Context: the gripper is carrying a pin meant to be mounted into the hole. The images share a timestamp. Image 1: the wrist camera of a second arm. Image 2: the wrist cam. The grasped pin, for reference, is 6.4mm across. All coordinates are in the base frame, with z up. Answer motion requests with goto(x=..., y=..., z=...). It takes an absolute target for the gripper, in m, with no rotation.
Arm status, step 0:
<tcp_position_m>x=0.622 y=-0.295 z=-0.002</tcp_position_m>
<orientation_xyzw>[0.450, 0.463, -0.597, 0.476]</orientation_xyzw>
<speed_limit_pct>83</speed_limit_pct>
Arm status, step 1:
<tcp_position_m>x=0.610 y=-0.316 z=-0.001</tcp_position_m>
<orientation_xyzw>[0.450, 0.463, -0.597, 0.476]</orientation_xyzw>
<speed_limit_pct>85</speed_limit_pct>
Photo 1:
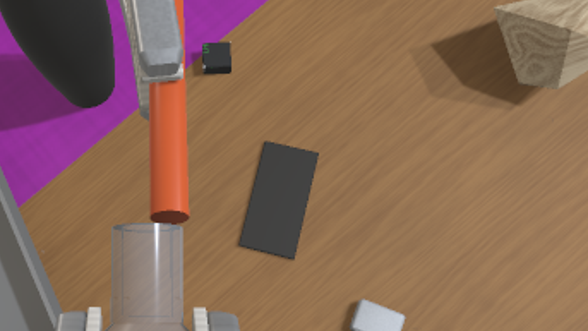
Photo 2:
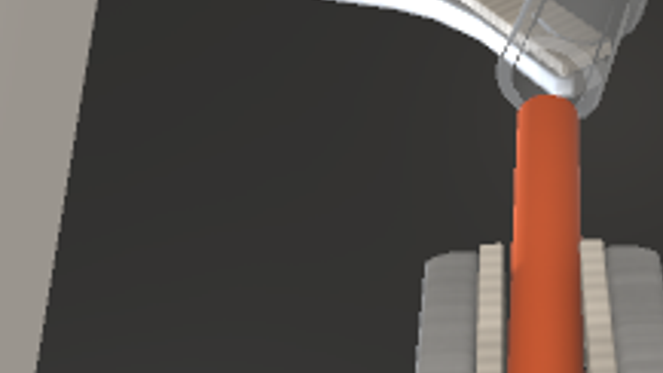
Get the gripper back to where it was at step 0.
goto(x=0.622, y=-0.295, z=-0.002)
